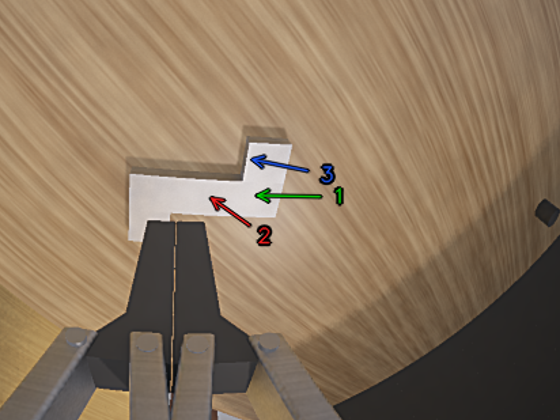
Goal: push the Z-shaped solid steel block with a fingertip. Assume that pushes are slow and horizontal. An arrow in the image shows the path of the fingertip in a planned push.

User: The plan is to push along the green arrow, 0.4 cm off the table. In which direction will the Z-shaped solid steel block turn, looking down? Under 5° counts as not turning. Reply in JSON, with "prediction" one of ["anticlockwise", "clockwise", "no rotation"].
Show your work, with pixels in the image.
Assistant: The push goes from (320, 196) to (257, 195).
In the image, it goes mostly left.
The center of mass is at (205, 193).
The push's line passes through the center of mass.
Pushing left, through the center of mass, slides it with almost no turn.
Answer: {"prediction": "no rotation"}
